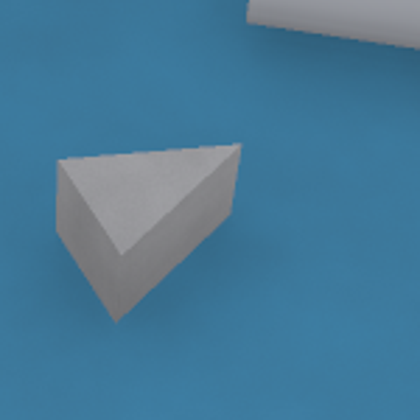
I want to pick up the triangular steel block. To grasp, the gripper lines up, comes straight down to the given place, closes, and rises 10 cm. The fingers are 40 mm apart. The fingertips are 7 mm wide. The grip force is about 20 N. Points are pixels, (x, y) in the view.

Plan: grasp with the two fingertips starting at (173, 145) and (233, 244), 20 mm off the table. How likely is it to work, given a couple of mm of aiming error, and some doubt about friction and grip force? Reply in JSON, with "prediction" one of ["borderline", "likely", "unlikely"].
{"prediction": "likely"}
